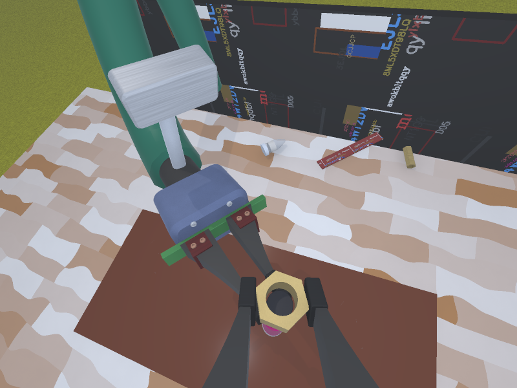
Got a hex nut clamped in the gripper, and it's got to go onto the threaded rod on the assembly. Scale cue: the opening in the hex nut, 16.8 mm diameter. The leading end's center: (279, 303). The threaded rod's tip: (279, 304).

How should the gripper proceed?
It's lined up and straight, so slide it straight on.
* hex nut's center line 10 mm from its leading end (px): (281, 299)
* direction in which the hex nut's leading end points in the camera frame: [0.00, 0.59, 0.81]
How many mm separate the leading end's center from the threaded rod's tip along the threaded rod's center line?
Hard to tell when looking along the axis: roughly 0 to 12 mm. A look from the side would settle it.
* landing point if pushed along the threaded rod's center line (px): (279, 304)
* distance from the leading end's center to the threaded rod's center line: 0 mm
